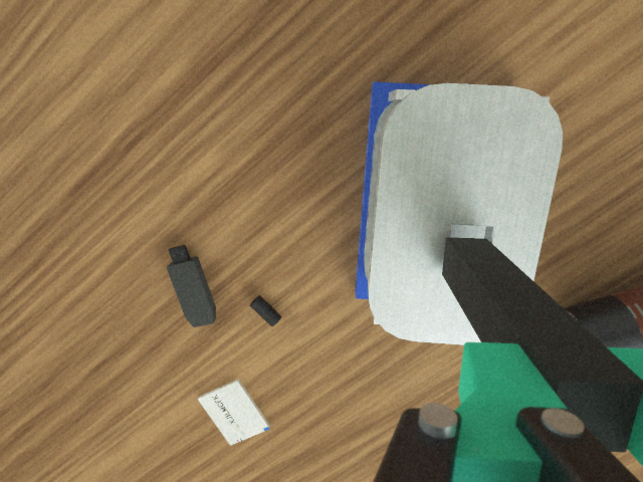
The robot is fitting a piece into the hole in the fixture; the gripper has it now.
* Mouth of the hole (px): [469, 245]
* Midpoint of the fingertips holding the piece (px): [551, 371]
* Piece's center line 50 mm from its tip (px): [525, 333]
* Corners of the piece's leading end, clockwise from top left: [445, 237], [486, 238], [481, 275], [441, 274]
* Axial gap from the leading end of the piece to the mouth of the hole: 1.9 mm
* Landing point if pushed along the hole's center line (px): [462, 254]
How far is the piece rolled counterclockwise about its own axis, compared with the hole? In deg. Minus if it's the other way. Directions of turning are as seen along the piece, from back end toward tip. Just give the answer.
2
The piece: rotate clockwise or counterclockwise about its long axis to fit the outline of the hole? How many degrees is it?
Clockwise, 2°
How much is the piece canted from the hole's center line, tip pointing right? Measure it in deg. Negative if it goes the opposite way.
1
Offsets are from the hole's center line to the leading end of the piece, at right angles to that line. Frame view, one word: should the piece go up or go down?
up
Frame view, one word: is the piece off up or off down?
down
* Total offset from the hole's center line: 3.9 mm
